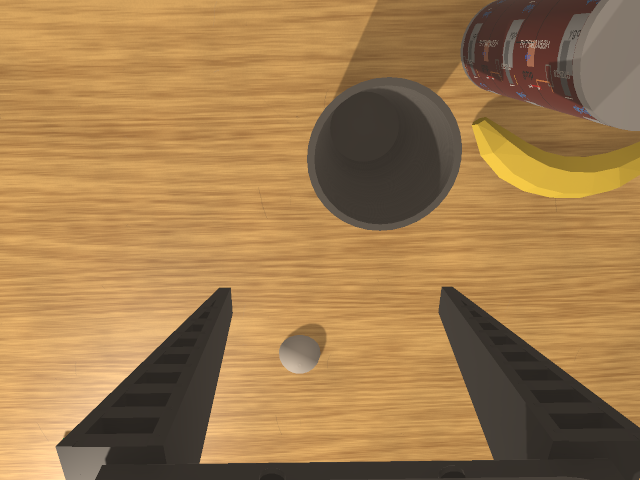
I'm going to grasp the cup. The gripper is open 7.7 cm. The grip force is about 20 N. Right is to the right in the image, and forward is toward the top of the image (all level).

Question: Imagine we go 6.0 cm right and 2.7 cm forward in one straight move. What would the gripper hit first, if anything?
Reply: Nothing
